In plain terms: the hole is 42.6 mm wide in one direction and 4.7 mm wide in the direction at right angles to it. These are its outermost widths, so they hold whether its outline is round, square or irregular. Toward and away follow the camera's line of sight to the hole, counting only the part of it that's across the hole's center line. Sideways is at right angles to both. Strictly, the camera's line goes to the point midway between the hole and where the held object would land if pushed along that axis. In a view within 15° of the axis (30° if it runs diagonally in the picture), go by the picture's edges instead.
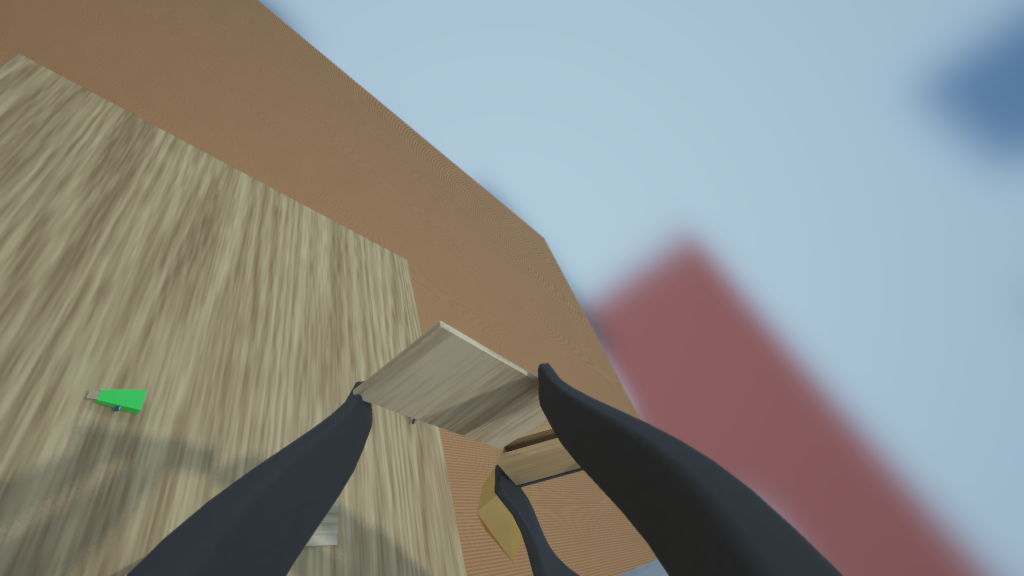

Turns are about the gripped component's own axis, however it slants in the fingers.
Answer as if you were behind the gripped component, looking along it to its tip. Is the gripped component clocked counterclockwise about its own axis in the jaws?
yes

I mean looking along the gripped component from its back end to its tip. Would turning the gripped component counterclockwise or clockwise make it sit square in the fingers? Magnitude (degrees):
clockwise, 7°

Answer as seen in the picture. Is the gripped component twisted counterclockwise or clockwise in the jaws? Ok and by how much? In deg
counterclockwise, 7°

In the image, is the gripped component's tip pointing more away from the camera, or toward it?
away

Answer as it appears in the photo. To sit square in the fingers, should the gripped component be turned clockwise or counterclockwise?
clockwise
